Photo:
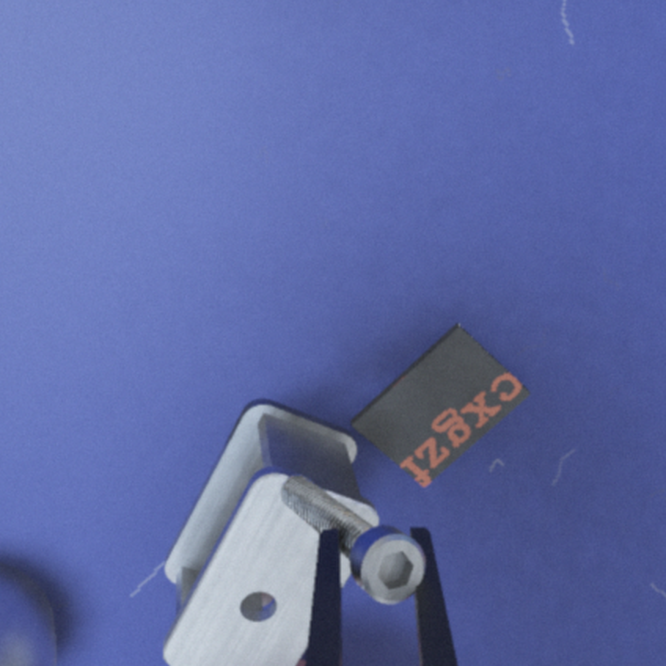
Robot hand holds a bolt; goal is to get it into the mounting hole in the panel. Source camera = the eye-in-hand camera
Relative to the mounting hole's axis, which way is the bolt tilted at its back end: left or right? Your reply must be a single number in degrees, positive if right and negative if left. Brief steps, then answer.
Tip at [295, 491]
30 mm back along its center line: [360, 542]
If it were straight, that would be at [318, 610]
The difference has a component of 50.8 px right
At about 6.89 px/mm, that's 50.8 / 6.89 = 7.4 mm
Its back end leans asin(7.4 / 30) = 14° that way, so its tip points left
Answer: 14

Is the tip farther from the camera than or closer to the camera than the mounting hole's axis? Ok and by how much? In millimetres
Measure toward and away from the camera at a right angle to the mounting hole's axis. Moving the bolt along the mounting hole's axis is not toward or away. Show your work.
Tip at [295, 491], mounting hole at [258, 606]
Gap along the axis ≈ 11.3 mm
Pushed straight in, it lands at [289, 455]
Its miss has a component of 144.6 px closer to the camera
Scale that way ≈ 4.33 px/mm
Offset = 144.6 / 4.33 = 33.4 mm
Answer: Closer, 33.4 mm

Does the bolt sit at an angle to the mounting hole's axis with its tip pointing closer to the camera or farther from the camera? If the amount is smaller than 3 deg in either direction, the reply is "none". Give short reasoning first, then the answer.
Tip at [295, 491]
30 mm back along its center line: [360, 542]
If it were straight, that would be at [318, 610]
The difference has a component of 49.9 px closer to the camera
At about 5.59 px/mm, that's 49.9 / 5.59 = 8.9 mm
Its back end leans asin(8.9 / 30) = 17° that way, so its tip points farther from the camera
Answer: Farther

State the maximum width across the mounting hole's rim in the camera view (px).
38 px

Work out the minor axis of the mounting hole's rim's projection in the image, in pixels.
30 px

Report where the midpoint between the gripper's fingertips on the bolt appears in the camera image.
[374, 538]

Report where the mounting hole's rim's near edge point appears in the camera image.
[256, 591]

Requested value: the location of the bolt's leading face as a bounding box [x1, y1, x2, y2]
[280, 474, 311, 507]

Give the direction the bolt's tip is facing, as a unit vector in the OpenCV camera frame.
[-0.29, -0.02, 0.96]
